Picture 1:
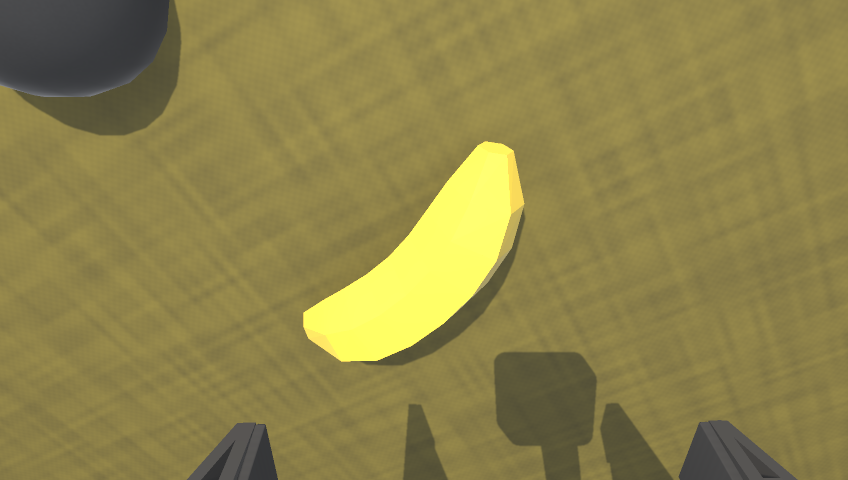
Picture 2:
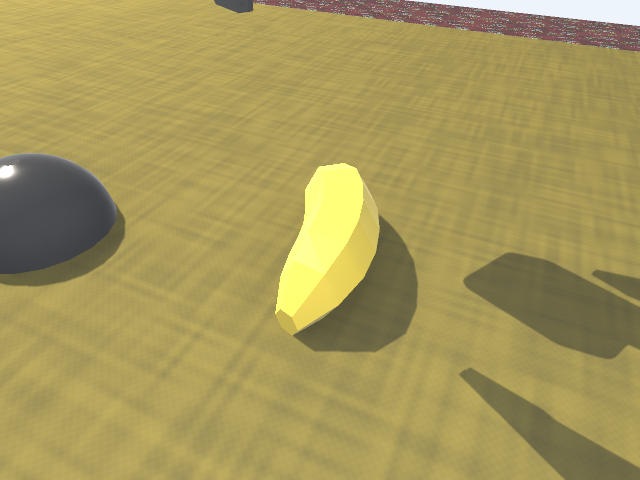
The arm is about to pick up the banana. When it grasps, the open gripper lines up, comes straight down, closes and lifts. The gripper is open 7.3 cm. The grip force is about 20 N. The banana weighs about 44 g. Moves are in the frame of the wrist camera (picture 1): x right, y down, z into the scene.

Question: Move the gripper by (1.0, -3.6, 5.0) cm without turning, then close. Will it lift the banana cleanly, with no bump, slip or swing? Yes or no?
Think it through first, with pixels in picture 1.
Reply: Open fingertips: (363, 243) and (632, 242)
Their height above the table: 3.3 cm
Way in: clear.
Between the pads: nothing. They close 0.7 cm short of it.
Answer: No

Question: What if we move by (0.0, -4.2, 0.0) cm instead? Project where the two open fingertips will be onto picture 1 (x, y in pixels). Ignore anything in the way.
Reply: (272, 212) and (687, 211)

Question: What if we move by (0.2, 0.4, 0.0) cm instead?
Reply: (286, 471) and (701, 469)

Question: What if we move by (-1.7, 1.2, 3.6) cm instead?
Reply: (247, 439) and (545, 438)

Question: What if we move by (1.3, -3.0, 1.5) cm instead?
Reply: (357, 276) and (712, 275)

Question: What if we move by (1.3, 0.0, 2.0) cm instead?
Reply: (361, 413) and (701, 411)

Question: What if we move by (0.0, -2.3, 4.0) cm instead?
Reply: (318, 295) and (608, 294)

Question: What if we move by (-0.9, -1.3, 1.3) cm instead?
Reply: (246, 361) and (608, 359)
